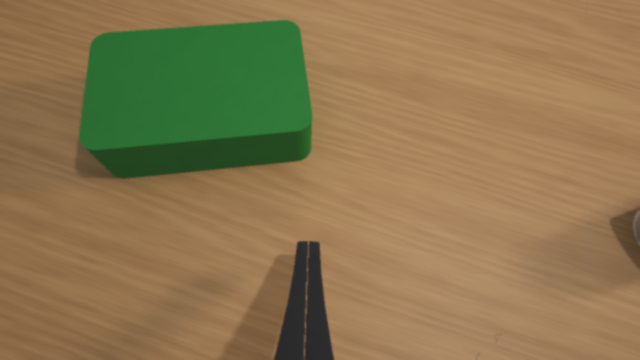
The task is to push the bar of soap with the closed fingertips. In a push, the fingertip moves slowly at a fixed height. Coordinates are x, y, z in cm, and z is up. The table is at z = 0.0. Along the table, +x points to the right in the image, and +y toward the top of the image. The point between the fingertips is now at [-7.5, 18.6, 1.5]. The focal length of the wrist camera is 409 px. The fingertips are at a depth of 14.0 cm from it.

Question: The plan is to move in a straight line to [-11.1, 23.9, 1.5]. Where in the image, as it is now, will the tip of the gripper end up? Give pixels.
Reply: [216, 113]

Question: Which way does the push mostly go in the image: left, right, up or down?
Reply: up

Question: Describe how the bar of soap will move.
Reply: It slides along with almost no turn.
